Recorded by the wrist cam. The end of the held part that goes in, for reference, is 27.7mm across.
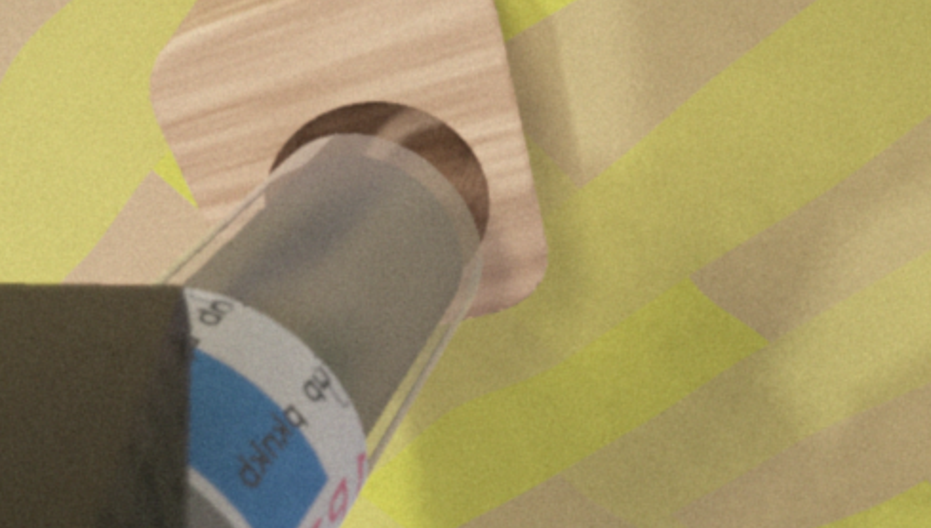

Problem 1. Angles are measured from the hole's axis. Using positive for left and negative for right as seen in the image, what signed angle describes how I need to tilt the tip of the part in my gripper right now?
21°
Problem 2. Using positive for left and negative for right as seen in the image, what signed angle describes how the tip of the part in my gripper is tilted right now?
-21°
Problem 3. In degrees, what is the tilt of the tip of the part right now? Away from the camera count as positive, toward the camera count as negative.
-3°
